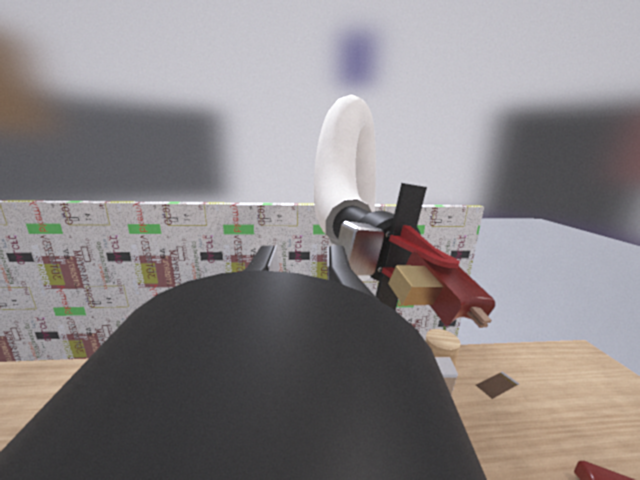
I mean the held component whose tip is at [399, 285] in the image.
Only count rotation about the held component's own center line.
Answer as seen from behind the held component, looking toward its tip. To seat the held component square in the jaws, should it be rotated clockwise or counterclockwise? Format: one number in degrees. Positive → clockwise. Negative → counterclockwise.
+15.3
